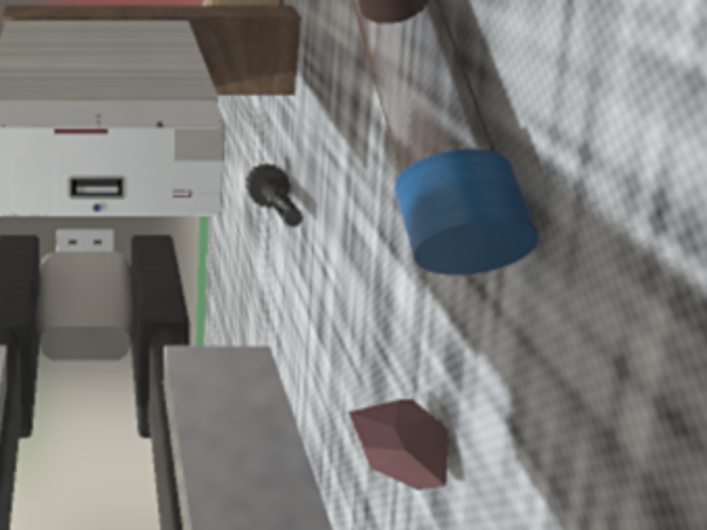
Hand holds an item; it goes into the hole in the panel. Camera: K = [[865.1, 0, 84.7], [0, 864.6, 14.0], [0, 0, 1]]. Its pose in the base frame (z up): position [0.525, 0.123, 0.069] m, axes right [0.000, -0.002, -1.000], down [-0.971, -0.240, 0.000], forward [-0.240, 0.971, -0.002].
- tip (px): (85, 238)
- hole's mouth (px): (97, 187)
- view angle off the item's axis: 28°
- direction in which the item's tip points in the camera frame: [0.00, -0.24, 0.97]
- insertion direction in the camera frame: [0.00, -0.29, 0.96]
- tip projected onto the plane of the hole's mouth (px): (85, 201)
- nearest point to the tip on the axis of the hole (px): (98, 223)
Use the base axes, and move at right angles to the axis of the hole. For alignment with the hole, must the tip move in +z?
no
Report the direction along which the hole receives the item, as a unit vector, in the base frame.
[0.05, 1.00, 0.00]
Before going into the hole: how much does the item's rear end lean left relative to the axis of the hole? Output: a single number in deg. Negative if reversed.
0
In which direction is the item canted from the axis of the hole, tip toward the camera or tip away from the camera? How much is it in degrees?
away, 3°
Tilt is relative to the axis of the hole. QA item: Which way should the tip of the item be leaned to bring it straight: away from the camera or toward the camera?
The tip should be leaned 3° toward the camera.
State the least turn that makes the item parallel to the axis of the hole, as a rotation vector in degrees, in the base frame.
[0, 0, -3]
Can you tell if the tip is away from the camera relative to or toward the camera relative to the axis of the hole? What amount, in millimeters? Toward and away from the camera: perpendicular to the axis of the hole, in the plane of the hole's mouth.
away, 3.6 mm
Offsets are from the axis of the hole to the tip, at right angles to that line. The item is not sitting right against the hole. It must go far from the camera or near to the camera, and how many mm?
Near to the camera, by 3.6 mm.
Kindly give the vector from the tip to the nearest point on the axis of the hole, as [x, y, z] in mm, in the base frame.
[3.6, -0.2, -2.8]
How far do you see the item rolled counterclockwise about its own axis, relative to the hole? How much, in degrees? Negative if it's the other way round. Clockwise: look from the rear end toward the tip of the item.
0
